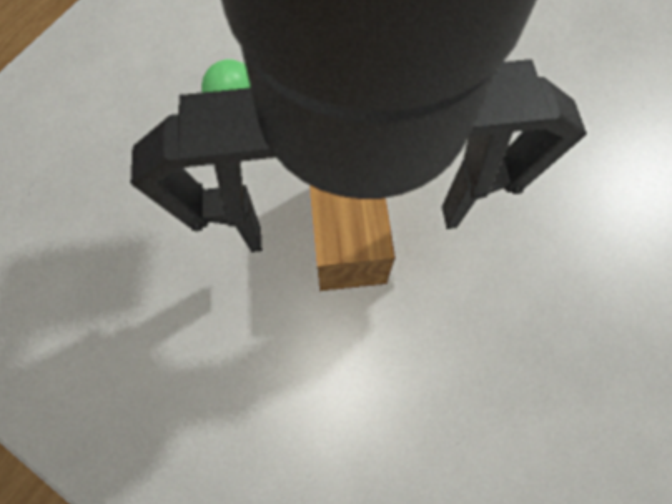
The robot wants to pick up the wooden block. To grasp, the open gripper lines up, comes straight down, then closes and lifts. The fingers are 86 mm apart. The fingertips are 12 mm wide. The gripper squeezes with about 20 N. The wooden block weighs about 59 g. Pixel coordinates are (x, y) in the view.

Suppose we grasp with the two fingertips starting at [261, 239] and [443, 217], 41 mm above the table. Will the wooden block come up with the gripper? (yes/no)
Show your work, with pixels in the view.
Way in: clear.
The fingers overlap it by 8 mm from their tips.
Width at the pads: 34 mm
Once gripped, the pads press on it head-on.
Weight: about 59 g
Center of mass: [347, 218], 11 mm horizontally from the middle of where it's gripped
The pads can hold that.
Answer: yes
